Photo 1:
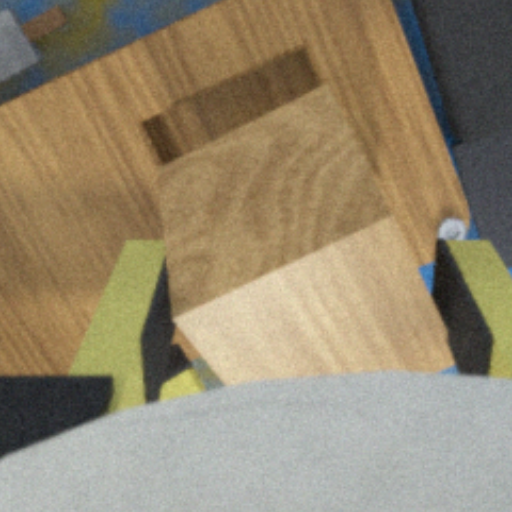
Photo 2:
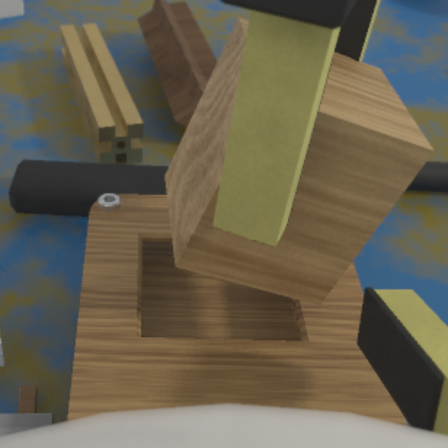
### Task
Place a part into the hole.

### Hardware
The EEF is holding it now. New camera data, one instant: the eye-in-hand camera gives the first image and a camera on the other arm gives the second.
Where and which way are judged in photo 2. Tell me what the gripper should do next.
Tilt the part's rear end 19° left and 4° to the near side, pivoting on its leading end. Roll it 3° clockwise, as seen from its rear end. Move the part 3.7 mm left and 3.4 mm to the near side. Then push it straight in.
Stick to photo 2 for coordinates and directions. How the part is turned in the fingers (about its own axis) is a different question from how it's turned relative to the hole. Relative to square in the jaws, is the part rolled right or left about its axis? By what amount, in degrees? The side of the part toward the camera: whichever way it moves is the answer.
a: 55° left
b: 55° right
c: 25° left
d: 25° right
d
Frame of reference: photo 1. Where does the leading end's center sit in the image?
(280, 195)
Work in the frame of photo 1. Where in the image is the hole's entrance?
(259, 166)
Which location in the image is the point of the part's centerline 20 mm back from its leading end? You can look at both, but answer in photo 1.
(299, 256)
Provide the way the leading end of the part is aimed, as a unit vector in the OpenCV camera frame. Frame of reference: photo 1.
[-0.17, -0.61, 0.77]
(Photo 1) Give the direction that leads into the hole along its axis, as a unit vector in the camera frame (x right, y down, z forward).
[-0.02, -0.36, 0.93]
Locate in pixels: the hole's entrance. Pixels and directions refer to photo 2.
(216, 282)
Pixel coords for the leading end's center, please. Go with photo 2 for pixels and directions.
(238, 237)
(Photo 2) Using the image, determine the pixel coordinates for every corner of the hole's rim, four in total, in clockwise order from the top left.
(142, 235), (281, 238), (303, 338), (140, 334)
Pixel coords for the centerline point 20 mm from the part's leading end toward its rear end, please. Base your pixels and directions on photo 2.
(277, 170)
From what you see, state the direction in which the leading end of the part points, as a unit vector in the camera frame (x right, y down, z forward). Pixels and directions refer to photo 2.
[-0.34, 0.70, 0.63]
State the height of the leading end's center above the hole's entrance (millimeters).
12.2 mm
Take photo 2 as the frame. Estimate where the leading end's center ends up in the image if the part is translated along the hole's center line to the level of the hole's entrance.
(232, 275)
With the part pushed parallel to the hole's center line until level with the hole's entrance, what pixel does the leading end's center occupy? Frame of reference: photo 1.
(278, 179)
